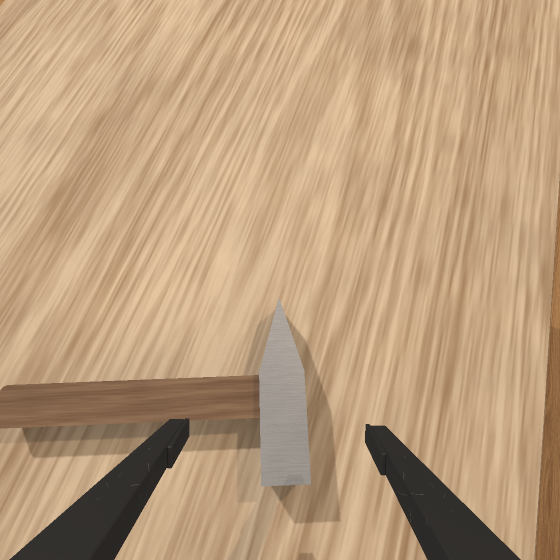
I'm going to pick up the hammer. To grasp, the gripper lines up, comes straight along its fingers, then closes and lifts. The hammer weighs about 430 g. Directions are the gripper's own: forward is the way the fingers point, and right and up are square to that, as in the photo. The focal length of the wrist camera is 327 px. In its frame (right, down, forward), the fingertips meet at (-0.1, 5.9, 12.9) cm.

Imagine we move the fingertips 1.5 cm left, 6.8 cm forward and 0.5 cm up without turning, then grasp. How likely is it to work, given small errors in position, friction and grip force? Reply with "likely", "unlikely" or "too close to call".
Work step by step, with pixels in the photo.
Open fingertips: (196, 363) and (310, 367)
Their height above the table: 1.3 cm
Way in: clear.
The fingers overlap it by 1.5 cm from their tips.
Width at the pads: 2.6 cm
Once gripped, the pads press on it about 5° from head-on.
Weight: about 430 g
Center of mass: (269, 401)
The pads can hold that.
Answer: likely

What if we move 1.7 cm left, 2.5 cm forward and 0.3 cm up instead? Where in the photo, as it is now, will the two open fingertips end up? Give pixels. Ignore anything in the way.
(168, 394) and (315, 399)

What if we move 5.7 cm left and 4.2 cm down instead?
(45, 527) and (217, 533)

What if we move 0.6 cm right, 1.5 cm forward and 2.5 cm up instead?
(213, 353) and (371, 358)

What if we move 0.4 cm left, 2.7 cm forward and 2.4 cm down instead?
(196, 449) and (340, 453)

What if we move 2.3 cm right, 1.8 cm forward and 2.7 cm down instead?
(250, 469) and (403, 474)

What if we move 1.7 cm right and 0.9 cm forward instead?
(235, 418) and (399, 423)

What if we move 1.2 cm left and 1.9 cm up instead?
(159, 377) and (335, 383)
